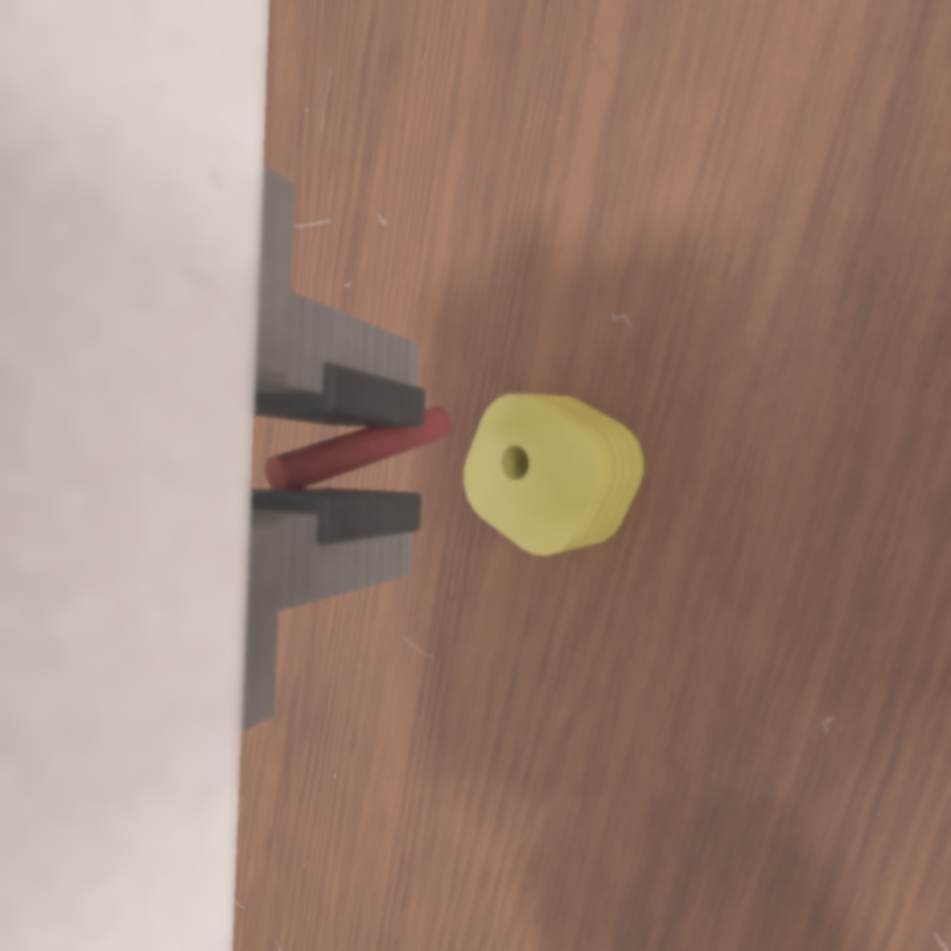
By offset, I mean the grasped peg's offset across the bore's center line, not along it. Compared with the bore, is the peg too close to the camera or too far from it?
Too far

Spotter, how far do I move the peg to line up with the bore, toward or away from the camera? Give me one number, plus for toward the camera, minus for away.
+9.8 mm

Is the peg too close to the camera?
No.

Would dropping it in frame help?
Yes

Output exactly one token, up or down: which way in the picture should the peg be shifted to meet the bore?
down

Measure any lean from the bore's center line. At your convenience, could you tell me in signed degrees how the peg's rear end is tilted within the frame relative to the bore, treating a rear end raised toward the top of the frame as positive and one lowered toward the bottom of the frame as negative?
-14°

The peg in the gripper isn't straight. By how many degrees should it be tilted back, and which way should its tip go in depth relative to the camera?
4°, tip away from the camera

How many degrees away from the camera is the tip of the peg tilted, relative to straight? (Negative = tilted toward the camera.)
-4°
